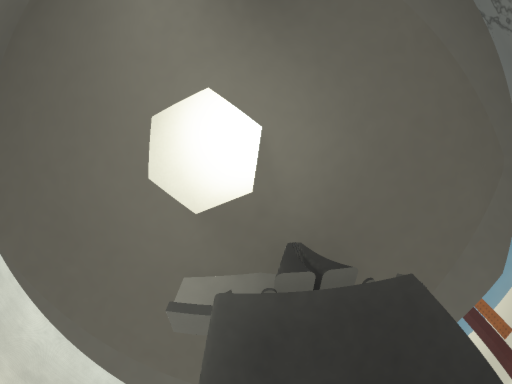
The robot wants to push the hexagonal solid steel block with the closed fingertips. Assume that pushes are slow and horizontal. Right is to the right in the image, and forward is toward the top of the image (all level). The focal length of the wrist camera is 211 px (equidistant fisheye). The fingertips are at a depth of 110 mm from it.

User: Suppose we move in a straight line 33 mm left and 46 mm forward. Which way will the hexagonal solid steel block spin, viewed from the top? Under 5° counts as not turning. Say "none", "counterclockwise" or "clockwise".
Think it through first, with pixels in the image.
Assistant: The push goes from (292, 254) to (227, 170).
In the image, it goes mostly up.
The center of mass is at (207, 149). Projected to the push's height, it's at (211, 147).
The push's line passes through the center of mass.
Pushing up, through the center of mass, slides it with almost no turn.
Answer: none
